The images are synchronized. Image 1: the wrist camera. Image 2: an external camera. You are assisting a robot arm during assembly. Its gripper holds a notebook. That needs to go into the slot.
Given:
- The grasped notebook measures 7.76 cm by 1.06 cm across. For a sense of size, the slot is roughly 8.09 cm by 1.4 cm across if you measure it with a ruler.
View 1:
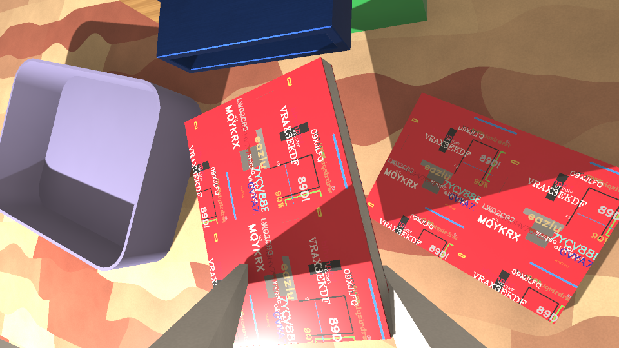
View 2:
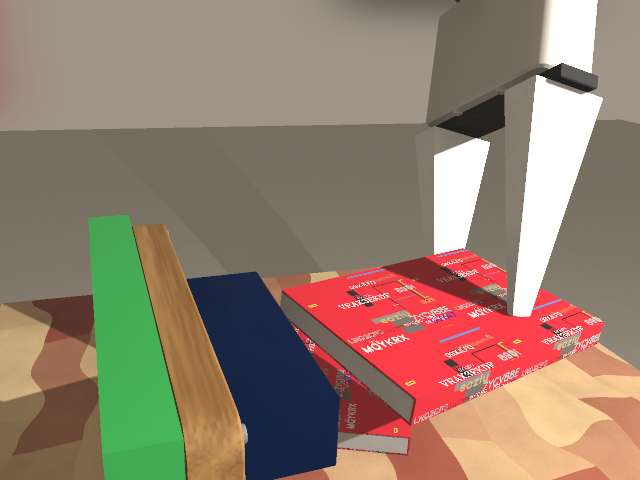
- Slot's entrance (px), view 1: (248, 54)
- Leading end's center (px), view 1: (252, 95)
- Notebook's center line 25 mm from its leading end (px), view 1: (263, 148)
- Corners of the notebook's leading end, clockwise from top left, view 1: (184, 122), (320, 56), (331, 65), (200, 125)
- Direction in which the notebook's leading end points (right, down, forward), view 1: [-0.22, -0.96, 0.16]
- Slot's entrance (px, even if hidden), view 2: (290, 352)
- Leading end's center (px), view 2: (338, 350)
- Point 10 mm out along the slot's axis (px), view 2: (317, 347)
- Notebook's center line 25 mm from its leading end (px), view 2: (390, 333)
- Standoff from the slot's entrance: 19 mm
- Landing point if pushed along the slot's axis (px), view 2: (289, 358)
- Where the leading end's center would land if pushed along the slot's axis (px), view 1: (254, 56)
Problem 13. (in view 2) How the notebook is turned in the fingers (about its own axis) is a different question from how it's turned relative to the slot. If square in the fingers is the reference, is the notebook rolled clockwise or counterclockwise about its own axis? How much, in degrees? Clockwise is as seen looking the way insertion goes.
30° counterclockwise
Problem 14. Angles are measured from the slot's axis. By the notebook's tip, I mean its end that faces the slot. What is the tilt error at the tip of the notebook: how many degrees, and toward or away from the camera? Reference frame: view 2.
14° toward the camera
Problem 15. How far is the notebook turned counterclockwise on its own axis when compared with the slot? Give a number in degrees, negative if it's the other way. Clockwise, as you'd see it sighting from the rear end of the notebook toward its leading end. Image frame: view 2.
4
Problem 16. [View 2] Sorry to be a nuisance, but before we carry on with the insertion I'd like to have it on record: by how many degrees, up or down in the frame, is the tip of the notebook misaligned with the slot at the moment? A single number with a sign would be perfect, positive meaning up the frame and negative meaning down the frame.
-7°
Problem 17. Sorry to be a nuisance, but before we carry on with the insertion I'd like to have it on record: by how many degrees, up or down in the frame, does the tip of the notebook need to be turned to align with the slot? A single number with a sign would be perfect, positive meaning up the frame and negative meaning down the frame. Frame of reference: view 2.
+7°
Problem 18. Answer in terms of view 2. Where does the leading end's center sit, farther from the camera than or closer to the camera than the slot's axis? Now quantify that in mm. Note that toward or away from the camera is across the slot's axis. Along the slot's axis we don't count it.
3 mm farther
